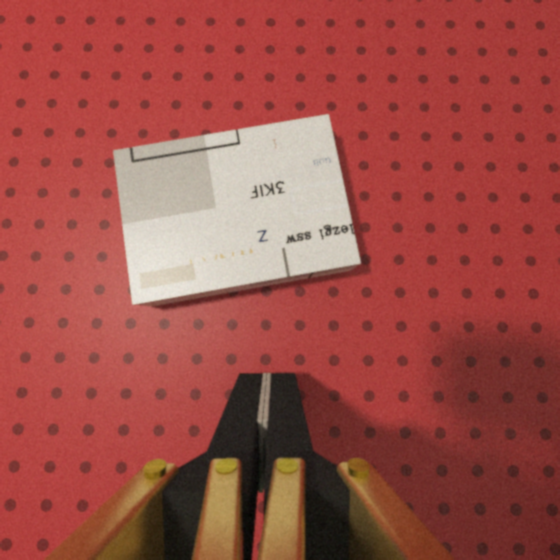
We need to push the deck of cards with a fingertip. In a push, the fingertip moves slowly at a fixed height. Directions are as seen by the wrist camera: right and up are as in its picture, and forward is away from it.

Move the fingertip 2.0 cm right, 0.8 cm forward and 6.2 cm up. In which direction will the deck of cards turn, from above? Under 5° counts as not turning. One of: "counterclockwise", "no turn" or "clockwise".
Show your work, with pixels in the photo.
The push goes from (267, 400) to (315, 247).
In the photo, it goes mostly up.
The center of mass is at (237, 213).
The push's line passes right of the center of mass.
Pushing up, right of the center of mass, turns it counterclockwise.
Answer: counterclockwise
